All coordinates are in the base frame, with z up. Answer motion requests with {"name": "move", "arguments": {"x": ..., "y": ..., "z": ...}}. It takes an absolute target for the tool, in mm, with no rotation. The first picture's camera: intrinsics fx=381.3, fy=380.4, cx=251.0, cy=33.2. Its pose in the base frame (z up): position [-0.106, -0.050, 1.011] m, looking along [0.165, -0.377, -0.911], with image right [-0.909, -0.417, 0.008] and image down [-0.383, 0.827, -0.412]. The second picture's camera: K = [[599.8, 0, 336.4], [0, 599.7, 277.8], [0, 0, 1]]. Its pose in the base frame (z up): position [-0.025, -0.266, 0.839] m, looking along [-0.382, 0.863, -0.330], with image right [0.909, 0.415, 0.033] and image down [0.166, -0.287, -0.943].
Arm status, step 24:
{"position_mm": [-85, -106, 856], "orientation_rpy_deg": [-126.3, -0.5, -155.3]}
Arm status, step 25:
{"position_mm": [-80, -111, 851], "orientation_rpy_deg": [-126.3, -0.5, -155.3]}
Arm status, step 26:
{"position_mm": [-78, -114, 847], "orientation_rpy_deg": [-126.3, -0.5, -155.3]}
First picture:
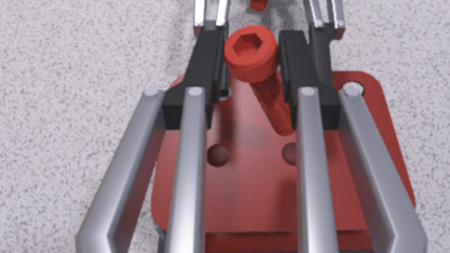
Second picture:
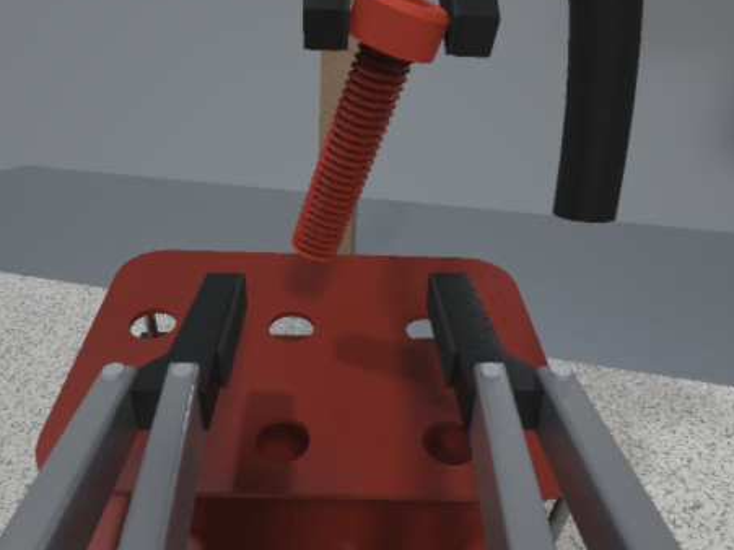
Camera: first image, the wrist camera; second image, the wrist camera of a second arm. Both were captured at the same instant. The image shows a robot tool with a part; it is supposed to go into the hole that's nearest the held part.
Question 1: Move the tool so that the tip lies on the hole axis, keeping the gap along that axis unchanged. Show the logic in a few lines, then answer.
Now at [-78, -114, 847]
Move by [-8, -2, 1]
x: -78 - 8 = -86
y: -114 - 2 = -116
z: 847 + 1 = 848
Answer: {"name": "move", "arguments": {"x": -86, "y": -116, "z": 848}}

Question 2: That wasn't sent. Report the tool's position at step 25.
[-80, -111, 851]

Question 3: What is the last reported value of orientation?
[-126.3, -0.5, -155.3]
